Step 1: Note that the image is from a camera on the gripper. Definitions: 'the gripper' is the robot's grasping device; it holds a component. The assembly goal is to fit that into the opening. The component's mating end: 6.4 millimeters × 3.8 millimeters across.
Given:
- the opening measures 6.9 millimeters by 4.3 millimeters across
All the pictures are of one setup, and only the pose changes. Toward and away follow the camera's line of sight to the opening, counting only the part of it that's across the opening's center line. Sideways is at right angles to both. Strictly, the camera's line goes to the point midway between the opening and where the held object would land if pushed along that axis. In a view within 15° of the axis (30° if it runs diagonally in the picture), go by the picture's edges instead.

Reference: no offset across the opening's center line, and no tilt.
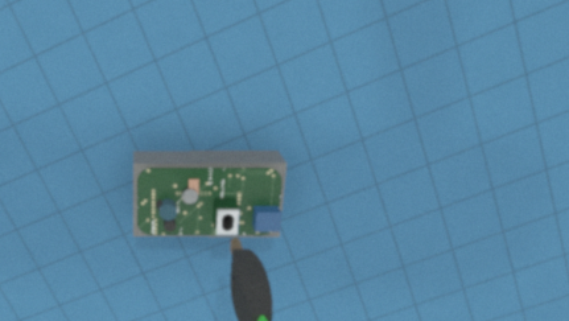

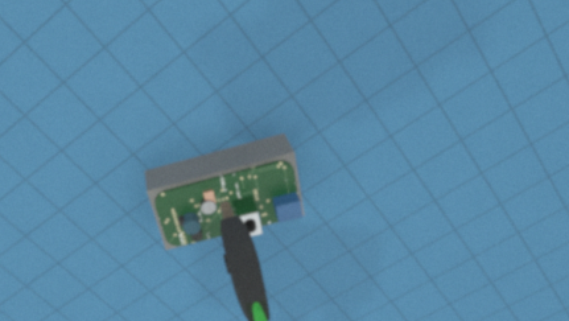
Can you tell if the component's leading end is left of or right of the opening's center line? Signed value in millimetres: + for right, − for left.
-6.8
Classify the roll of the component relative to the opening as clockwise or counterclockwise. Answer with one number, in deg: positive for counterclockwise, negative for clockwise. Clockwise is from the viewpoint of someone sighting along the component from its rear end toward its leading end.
0
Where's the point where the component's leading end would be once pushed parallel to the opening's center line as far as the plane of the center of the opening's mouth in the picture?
[215, 173]

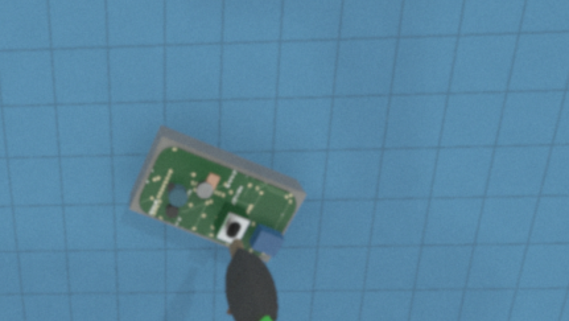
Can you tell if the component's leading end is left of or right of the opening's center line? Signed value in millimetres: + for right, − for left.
-1.2
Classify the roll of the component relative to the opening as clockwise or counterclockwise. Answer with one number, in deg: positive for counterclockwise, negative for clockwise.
0
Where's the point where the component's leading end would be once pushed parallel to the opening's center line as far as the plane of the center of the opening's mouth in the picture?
[231, 233]

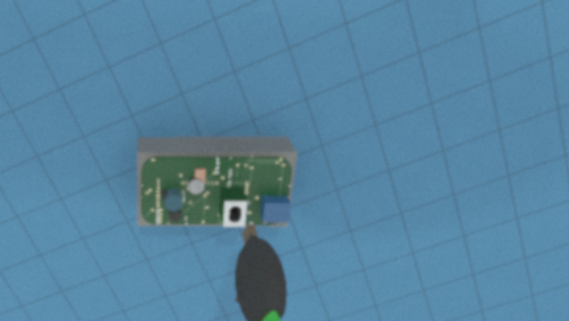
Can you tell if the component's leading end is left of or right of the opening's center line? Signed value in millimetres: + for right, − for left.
+3.2
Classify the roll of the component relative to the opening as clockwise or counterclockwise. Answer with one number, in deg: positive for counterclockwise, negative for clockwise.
-24
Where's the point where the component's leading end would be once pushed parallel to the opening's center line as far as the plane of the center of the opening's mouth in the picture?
[242, 211]

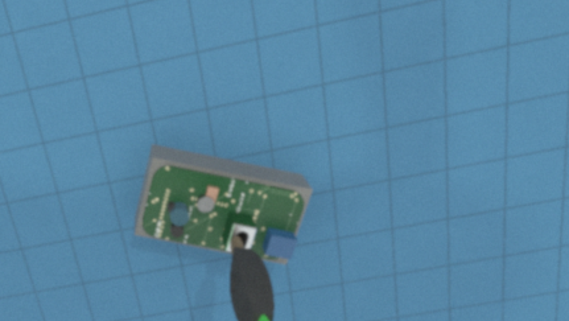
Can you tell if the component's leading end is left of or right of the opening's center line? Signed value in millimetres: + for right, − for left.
-2.5
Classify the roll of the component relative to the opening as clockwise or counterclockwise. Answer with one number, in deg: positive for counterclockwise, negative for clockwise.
+7
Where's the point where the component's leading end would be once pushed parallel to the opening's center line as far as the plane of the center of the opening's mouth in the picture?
[234, 241]
